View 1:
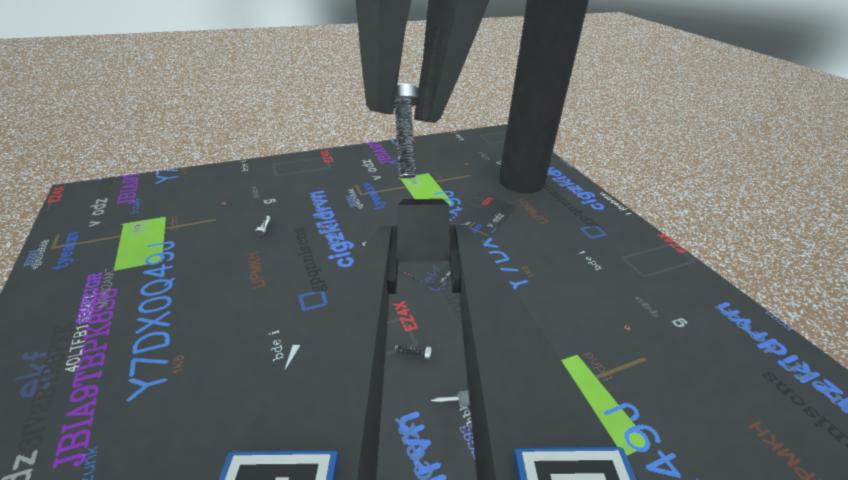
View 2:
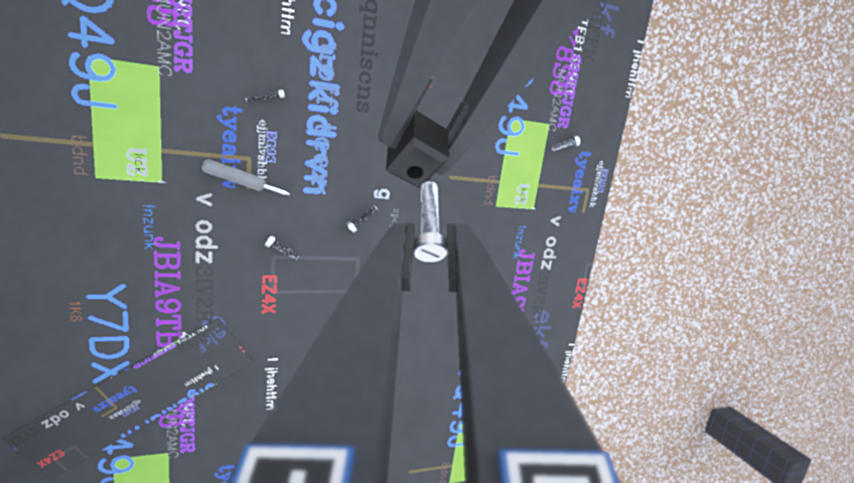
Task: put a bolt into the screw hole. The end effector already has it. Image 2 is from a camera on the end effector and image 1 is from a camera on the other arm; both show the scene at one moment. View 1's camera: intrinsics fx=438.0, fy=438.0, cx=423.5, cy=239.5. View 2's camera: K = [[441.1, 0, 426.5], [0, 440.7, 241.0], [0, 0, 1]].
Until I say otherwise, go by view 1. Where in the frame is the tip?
x=407, y=177
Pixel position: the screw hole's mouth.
x=421, y=201
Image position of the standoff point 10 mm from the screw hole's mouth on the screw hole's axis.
x=421, y=171
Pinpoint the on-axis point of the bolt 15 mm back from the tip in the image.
x=404, y=132
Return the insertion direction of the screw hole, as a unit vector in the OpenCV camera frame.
[0.01, 1.00, 0.02]
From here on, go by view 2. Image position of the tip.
x=429, y=186
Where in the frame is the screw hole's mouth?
x=415, y=172
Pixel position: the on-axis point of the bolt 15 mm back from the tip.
x=429, y=218
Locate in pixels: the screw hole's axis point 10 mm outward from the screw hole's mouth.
x=414, y=190
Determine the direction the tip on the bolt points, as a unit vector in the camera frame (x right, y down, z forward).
[-0.01, -0.82, 0.58]
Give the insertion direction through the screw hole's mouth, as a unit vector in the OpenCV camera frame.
[0.00, -0.76, 0.65]
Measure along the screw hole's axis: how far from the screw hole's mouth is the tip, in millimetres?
7.7 mm
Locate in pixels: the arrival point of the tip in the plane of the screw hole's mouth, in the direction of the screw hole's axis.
x=429, y=172
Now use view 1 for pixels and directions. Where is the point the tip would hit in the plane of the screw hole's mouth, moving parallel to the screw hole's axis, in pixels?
x=407, y=200
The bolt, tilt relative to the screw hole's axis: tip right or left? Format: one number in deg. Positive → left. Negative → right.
-3
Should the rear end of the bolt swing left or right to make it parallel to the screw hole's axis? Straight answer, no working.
Right
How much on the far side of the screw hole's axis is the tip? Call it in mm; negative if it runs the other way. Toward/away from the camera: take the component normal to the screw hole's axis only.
-2.9
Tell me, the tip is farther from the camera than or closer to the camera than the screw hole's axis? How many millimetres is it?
2.9 mm closer
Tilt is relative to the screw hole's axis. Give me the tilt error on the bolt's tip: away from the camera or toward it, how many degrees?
Toward the camera, 4°
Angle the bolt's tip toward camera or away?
away
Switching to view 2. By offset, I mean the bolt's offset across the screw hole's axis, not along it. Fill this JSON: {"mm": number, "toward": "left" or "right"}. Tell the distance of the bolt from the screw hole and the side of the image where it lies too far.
{"mm": 5.4, "toward": "right"}
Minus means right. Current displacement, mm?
-5.4 mm
